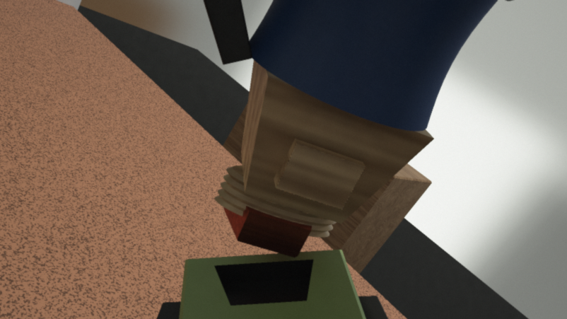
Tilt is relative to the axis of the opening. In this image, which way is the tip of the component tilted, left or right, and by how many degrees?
Left, 24 degrees
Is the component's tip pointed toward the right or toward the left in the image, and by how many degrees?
Toward the left, 24°
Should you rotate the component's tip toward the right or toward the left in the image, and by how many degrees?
Toward the right, 24°
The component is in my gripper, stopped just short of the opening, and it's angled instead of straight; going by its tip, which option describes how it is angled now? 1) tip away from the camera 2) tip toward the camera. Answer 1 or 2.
2
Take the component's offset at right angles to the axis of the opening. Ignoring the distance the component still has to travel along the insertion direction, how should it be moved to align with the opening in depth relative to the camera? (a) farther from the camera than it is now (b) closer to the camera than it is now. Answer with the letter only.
b
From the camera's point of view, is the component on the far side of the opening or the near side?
The far side
